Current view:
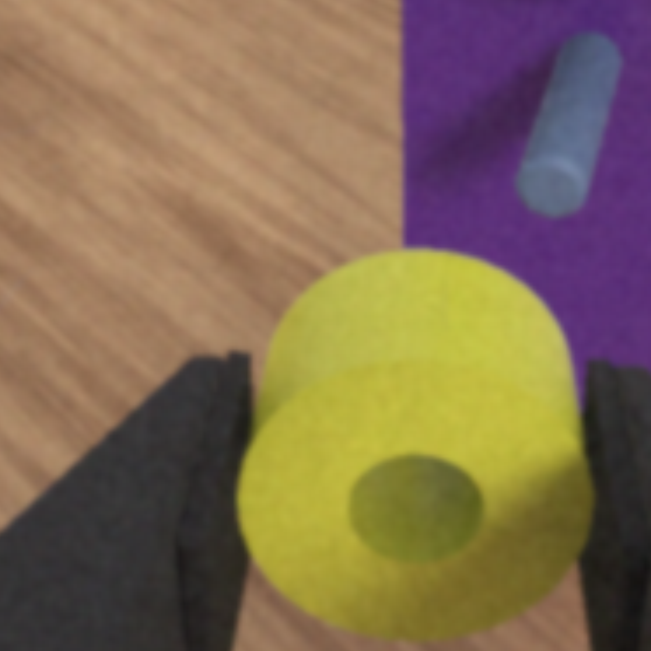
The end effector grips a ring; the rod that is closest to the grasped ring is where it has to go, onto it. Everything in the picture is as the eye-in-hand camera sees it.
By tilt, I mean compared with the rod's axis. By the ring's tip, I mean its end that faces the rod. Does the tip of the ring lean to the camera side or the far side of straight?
It leans to the far side, by 13°.
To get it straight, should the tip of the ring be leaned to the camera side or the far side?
Lean it 13° to the camera side.
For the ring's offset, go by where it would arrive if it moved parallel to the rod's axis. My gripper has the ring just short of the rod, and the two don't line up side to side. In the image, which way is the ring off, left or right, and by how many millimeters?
Left, 6 mm
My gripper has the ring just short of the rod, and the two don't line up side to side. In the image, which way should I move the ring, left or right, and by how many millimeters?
Right, 6 mm
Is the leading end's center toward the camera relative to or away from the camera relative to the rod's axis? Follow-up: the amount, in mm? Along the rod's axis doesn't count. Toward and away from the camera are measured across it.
Away, 2 mm
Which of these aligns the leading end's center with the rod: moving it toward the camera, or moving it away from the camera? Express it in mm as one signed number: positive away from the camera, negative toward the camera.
-2
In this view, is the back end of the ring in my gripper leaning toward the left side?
No
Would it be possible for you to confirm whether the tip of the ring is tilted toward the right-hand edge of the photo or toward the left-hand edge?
It is tilted toward the left-hand edge.
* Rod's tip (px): (550, 190)
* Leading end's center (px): (418, 386)
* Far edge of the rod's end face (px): (542, 212)
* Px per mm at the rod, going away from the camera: 7.8
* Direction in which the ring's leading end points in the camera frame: [-0.01, -0.50, 0.87]
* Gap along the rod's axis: 33 mm
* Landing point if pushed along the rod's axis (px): (493, 185)
